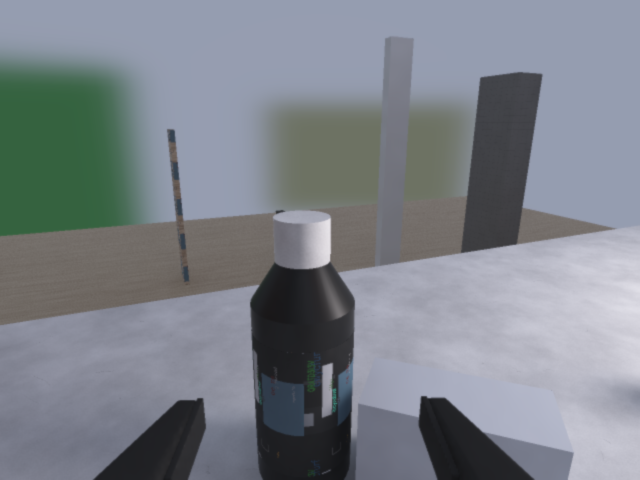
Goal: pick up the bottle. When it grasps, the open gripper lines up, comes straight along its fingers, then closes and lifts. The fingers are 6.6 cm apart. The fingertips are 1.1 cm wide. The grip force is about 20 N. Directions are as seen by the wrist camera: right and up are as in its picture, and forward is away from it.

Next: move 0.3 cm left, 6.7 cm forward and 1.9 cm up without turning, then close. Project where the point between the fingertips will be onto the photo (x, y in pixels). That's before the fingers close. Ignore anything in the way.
[308, 311]

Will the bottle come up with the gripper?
No.

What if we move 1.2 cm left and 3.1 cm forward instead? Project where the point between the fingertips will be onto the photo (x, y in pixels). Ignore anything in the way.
[282, 376]

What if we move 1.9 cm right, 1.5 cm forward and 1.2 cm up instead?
[368, 358]

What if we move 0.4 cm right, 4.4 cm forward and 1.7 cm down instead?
[324, 406]

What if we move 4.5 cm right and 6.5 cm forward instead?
[411, 351]

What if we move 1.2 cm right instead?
[352, 411]

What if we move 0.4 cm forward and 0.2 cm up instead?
[312, 399]

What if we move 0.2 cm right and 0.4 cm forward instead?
[318, 406]
